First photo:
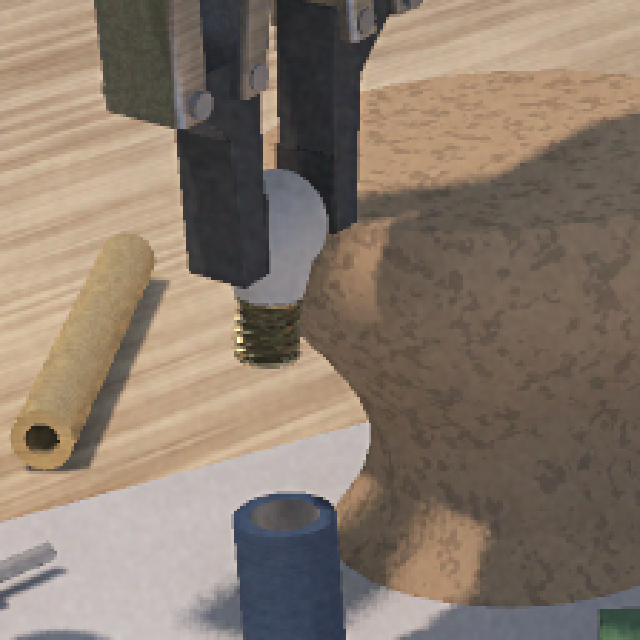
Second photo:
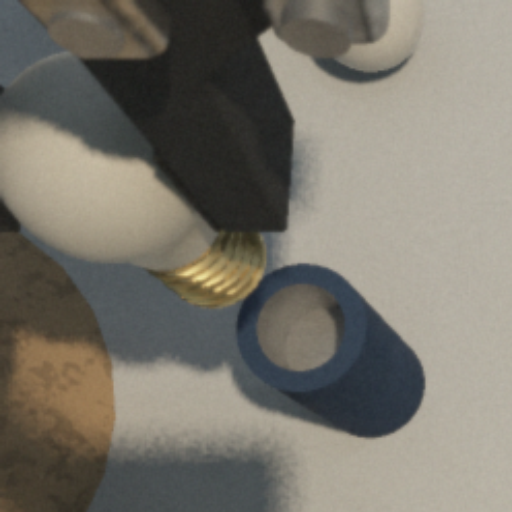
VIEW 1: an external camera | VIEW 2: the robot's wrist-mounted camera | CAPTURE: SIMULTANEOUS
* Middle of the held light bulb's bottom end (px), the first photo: [266, 356]
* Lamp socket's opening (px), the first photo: [284, 514]
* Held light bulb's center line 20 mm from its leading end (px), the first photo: [269, 248]
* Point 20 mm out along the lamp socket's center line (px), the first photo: [276, 411]
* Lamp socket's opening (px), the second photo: [301, 327]
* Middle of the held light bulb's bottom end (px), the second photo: [218, 261]
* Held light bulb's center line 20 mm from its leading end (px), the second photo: [128, 181]
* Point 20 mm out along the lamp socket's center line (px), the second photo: [248, 283]
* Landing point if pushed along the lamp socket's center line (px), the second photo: [304, 331]
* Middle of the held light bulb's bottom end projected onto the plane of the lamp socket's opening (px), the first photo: [279, 515]
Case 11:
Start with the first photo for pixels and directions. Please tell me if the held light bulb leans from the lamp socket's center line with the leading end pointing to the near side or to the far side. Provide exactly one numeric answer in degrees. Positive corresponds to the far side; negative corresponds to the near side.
0
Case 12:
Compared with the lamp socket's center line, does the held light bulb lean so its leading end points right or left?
Left
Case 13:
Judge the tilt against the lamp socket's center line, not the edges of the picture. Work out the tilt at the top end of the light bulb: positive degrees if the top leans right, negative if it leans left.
+6°
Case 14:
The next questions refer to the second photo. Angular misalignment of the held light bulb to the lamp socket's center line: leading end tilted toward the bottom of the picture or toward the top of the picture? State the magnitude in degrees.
5 degrees down
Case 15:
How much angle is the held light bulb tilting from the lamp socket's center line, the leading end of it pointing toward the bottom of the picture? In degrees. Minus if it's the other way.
+5
